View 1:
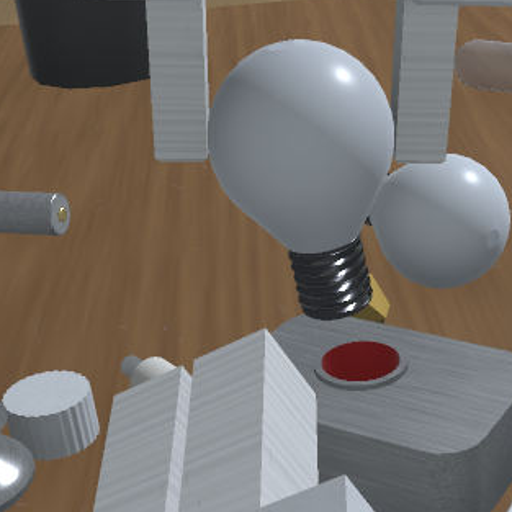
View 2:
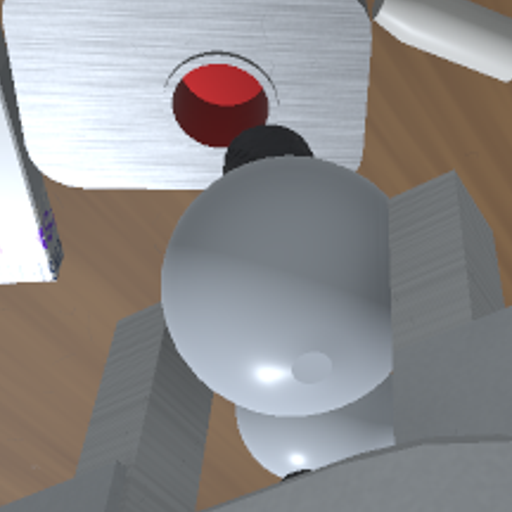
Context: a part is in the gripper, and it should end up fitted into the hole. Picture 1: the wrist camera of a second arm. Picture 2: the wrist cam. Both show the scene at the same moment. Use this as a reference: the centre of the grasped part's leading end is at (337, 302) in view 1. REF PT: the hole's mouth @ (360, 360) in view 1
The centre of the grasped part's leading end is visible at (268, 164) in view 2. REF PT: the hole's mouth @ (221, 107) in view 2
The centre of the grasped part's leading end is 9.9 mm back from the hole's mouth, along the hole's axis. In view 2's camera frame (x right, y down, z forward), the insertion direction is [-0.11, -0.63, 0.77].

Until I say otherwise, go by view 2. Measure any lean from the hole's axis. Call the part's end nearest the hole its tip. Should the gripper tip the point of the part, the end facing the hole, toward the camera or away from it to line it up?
Toward the camera
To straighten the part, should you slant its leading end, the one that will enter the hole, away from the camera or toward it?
toward
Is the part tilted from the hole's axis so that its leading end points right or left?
left
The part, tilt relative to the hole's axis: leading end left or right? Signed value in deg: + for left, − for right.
5
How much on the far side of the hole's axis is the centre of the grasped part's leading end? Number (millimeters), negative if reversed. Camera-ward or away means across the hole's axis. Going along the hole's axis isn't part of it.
5.5
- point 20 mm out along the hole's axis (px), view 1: (355, 280)
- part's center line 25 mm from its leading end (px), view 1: (315, 201)
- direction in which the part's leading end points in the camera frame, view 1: [0.19, 0.82, 0.54]
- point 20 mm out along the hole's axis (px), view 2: (216, 165)
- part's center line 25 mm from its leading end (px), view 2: (283, 235)
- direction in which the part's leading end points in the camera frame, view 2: [-0.22, -0.56, 0.80]
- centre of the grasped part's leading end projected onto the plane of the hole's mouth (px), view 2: (268, 136)
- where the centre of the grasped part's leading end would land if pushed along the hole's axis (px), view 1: (340, 341)
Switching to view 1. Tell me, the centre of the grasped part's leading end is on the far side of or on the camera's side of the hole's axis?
far side
